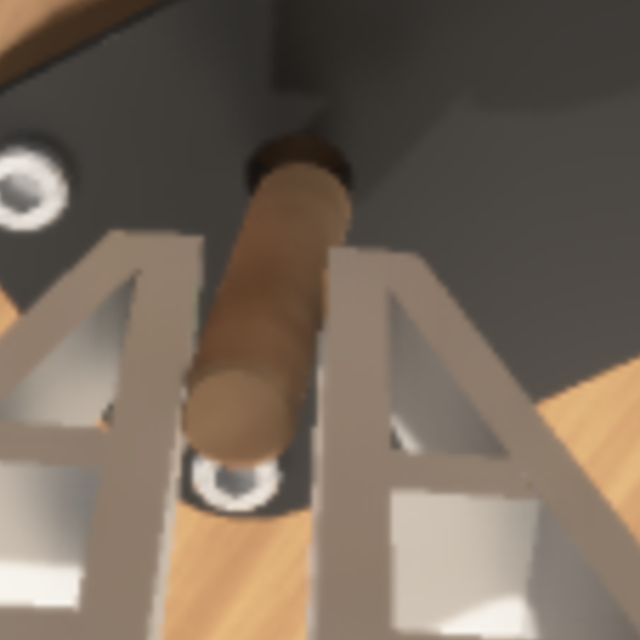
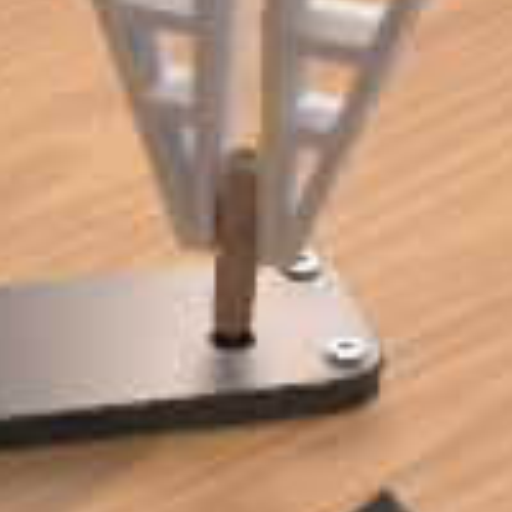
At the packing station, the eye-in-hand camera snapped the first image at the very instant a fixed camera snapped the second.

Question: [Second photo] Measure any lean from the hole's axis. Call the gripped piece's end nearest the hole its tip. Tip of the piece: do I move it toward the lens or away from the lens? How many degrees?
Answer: Toward the lens, 11°

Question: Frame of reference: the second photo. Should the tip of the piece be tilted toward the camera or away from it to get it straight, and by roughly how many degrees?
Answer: Toward the camera, 11°

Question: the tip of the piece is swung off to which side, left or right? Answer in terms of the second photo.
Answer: left

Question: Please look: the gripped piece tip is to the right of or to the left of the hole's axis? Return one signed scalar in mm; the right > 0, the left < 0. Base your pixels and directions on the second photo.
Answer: -0.1
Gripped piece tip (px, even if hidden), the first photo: (302, 207)
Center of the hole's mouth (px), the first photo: (297, 180)
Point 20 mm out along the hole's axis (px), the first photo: (285, 381)
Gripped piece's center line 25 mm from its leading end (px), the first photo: (244, 391)
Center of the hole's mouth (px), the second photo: (232, 338)
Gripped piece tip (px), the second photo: (231, 323)
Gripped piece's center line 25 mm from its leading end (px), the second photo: (244, 177)
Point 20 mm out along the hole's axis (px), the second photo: (238, 205)
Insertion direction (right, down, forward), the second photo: [0.05, 0.78, 0.63]
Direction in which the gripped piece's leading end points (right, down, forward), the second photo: [0.04, 0.64, 0.77]
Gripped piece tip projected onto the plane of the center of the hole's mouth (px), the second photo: (231, 335)
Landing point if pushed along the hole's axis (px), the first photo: (303, 189)
